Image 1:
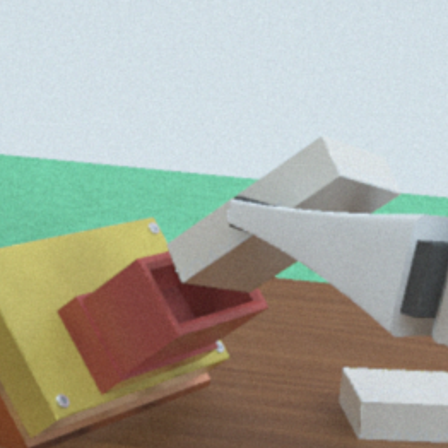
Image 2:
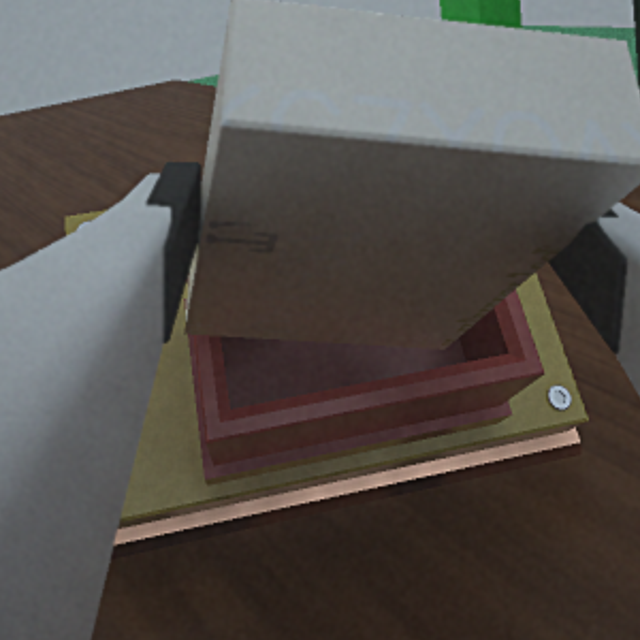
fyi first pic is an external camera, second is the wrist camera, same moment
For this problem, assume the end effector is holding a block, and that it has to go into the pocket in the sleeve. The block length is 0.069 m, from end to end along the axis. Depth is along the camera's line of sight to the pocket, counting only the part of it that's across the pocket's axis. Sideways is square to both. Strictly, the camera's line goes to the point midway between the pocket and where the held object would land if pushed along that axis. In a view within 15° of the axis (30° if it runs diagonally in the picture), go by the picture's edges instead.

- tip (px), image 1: (209, 269)
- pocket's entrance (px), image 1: (206, 283)
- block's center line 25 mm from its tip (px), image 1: (262, 233)
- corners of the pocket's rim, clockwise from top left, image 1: (151, 267), (229, 248), (257, 298), (181, 322)
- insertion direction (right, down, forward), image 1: [-0.67, 0.43, 0.60]
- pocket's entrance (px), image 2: (359, 314)
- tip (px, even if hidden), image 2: (316, 296)
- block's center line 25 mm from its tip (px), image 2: (347, 241)
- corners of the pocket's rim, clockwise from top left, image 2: (212, 278), (473, 232), (512, 351), (230, 407)
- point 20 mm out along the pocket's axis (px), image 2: (373, 279)
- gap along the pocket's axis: 9.6 mm
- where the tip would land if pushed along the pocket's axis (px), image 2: (312, 312)
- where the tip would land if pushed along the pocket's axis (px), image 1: (190, 282)

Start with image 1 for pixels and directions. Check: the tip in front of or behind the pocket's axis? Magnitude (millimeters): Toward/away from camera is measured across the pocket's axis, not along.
7.7 mm in front

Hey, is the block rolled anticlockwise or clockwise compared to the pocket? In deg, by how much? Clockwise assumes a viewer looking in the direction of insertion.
12 deg clockwise

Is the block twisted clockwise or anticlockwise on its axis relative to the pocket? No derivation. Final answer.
clockwise

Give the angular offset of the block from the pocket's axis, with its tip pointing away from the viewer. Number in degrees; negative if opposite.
-7

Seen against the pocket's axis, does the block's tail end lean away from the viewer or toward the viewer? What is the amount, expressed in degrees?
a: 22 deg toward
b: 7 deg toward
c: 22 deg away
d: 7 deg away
d
